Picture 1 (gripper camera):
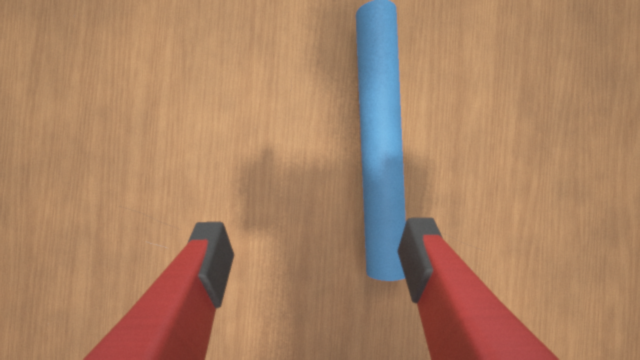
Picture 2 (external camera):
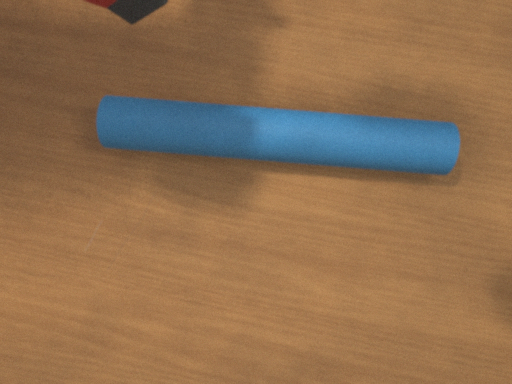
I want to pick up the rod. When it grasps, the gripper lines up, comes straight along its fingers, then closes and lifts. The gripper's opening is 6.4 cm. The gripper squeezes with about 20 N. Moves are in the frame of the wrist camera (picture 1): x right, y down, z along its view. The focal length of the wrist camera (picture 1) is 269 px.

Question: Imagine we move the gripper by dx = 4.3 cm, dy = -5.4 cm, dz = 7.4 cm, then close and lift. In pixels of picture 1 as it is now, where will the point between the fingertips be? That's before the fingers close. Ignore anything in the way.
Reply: (384, 129)

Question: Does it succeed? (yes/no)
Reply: yes
